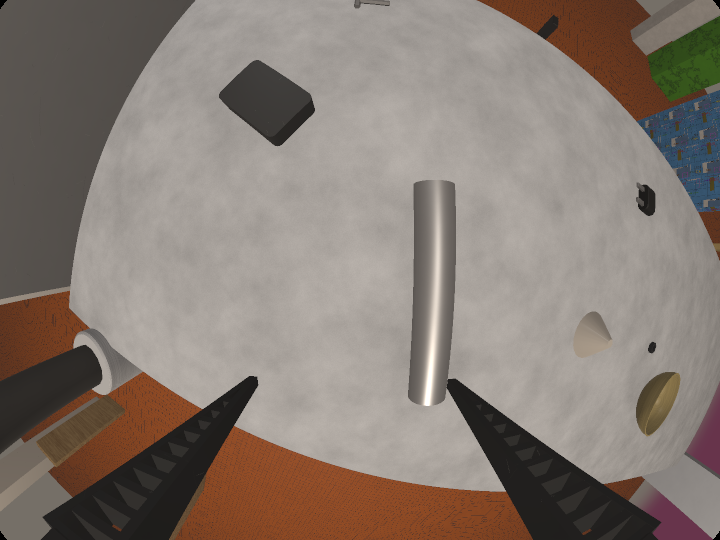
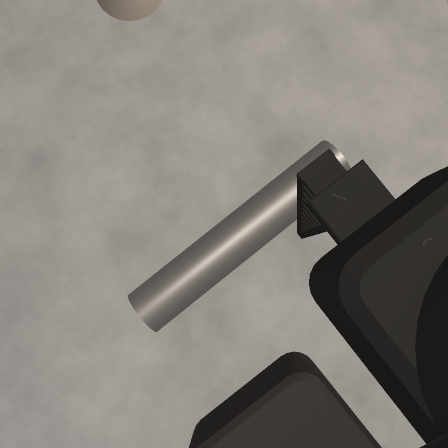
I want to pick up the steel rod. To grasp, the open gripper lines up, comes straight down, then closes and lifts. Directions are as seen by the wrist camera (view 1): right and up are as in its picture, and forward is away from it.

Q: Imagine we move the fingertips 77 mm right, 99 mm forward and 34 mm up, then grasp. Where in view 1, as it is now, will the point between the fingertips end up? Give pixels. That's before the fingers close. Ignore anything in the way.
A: (454, 289)

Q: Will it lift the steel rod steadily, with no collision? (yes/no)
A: no
